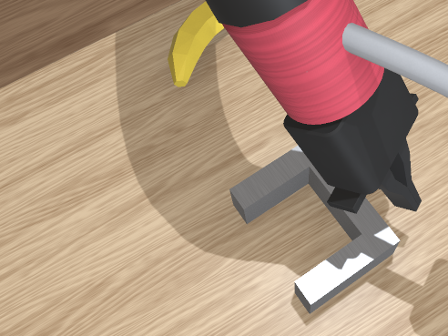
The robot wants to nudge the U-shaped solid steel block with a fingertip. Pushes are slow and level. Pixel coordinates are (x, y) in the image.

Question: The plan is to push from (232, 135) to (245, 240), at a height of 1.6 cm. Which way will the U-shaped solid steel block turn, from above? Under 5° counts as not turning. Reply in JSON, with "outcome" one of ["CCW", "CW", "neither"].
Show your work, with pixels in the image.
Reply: In the image, it goes mostly down.
The center of mass is at (321, 215).
The push's line passes left of the center of mass.
Pushing down, left of the center of mass, turns it counterclockwise.
Answer: {"outcome": "CCW"}
